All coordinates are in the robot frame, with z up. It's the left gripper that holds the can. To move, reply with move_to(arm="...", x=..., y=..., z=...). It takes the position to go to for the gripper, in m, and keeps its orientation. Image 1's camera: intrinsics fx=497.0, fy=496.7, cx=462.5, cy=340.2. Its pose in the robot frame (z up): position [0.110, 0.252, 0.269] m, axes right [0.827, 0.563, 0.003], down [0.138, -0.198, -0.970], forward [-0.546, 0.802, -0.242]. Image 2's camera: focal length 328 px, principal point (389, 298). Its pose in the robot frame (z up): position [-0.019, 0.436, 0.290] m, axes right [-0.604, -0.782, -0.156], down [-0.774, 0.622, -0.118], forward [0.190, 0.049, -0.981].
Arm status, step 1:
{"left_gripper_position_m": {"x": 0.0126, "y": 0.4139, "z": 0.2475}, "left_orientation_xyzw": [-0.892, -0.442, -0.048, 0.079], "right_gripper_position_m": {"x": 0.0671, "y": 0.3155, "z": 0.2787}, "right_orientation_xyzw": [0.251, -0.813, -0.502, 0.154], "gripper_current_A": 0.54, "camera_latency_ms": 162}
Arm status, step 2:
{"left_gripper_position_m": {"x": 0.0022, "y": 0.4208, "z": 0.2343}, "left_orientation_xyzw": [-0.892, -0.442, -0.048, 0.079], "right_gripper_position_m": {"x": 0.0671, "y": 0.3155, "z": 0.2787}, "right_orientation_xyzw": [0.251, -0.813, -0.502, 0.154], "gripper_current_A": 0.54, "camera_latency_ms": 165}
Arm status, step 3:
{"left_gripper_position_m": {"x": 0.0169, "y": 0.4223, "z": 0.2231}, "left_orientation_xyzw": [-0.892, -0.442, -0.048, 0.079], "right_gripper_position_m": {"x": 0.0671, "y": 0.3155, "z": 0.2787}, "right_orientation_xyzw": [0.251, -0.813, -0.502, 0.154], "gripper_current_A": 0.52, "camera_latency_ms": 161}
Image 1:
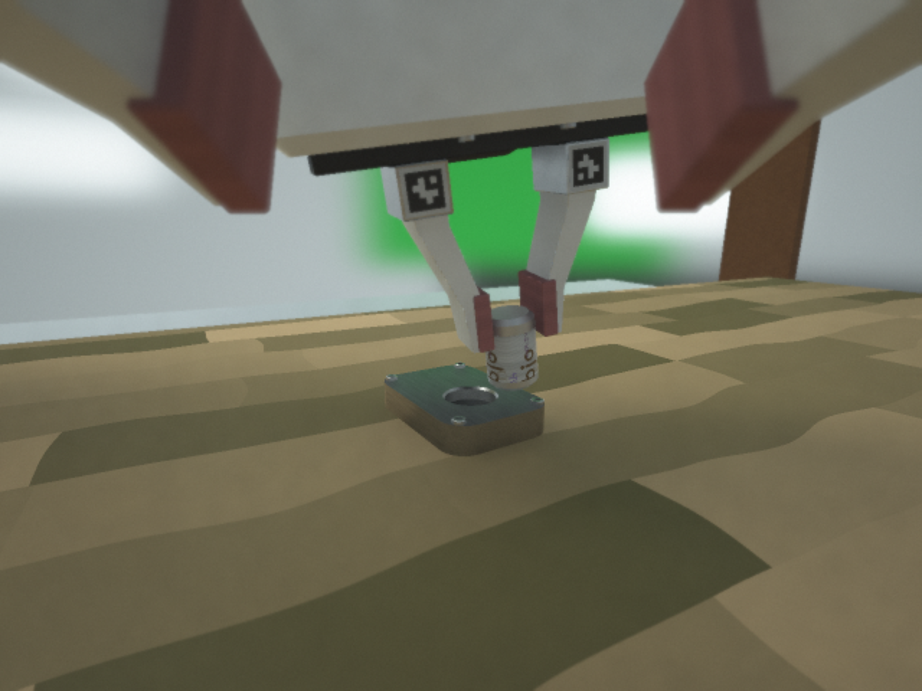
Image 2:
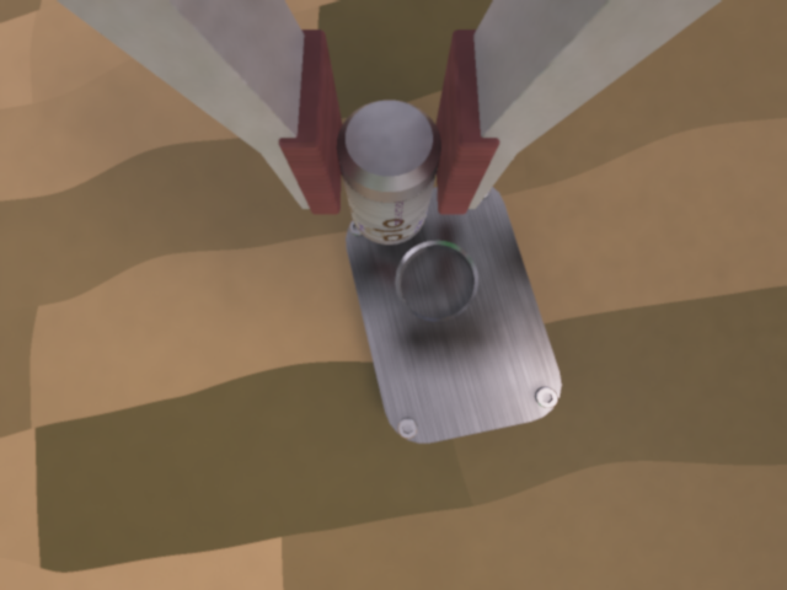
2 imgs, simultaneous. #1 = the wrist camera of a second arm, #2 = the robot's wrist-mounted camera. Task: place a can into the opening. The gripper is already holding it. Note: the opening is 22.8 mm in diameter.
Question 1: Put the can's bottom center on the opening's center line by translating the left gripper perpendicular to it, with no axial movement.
move_to(arm="left", x=-0.0049, y=0.4232, z=0.2231)
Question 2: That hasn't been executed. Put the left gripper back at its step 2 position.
move_to(arm="left", x=0.0022, y=0.4208, z=0.2343)
